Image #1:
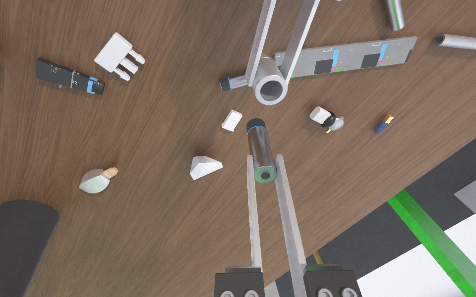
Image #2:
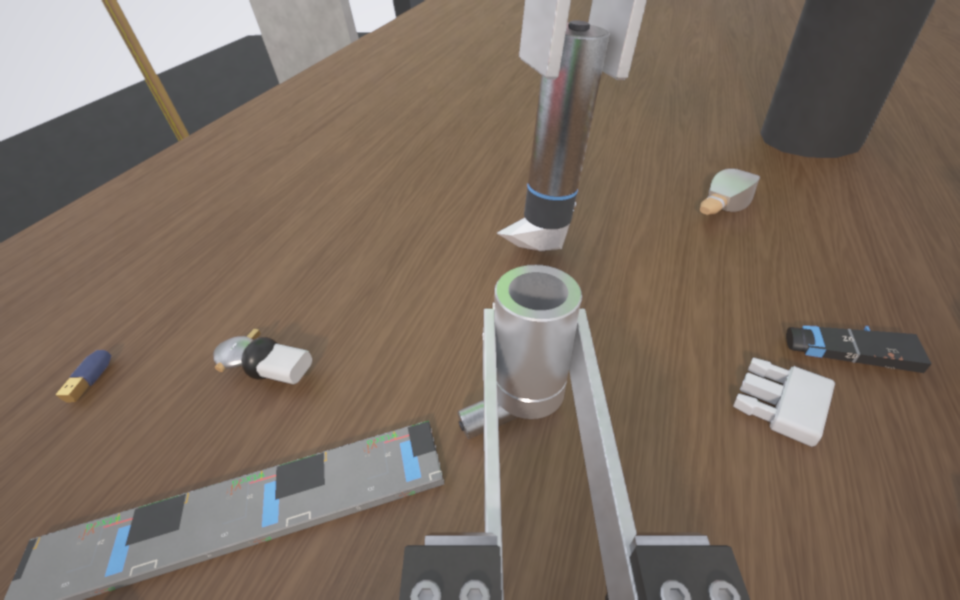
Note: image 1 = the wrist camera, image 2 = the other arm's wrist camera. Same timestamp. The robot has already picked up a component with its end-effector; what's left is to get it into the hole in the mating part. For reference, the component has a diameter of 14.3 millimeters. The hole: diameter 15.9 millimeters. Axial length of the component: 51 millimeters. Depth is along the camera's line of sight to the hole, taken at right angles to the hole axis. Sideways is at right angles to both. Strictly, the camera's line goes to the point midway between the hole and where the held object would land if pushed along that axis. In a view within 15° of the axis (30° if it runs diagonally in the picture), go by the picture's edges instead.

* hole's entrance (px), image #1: [271, 91]
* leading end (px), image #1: [255, 126]
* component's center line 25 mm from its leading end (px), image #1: [260, 147]
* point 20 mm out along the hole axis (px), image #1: [278, 106]
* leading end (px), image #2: [547, 217]
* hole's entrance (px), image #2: [538, 290]
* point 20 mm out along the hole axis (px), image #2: [544, 226]
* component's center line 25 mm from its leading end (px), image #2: [560, 135]
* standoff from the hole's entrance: 6.4 mm
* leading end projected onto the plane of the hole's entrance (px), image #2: [545, 235]
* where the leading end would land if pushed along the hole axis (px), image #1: [254, 121]
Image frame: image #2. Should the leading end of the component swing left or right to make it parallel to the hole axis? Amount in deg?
3° right
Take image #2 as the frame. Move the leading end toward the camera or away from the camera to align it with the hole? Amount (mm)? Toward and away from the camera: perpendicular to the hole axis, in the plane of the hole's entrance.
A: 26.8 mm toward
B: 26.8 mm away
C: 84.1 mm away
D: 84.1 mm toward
A
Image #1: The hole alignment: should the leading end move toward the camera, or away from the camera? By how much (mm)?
19.4 mm toward
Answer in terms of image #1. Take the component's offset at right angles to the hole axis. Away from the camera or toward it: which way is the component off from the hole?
away
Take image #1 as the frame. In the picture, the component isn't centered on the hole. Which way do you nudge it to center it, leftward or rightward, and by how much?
Rightward, 18.5 mm
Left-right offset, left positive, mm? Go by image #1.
18.5 mm
